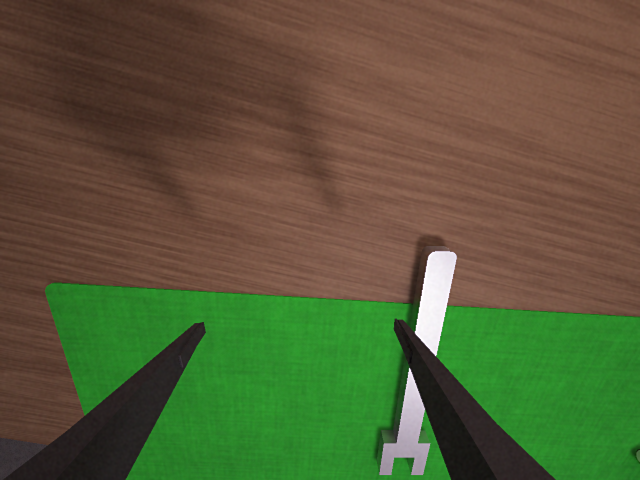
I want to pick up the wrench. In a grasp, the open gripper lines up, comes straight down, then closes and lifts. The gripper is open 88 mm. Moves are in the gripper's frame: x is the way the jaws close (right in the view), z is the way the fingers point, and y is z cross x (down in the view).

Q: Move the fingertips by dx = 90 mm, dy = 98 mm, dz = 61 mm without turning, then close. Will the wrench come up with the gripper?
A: Yes
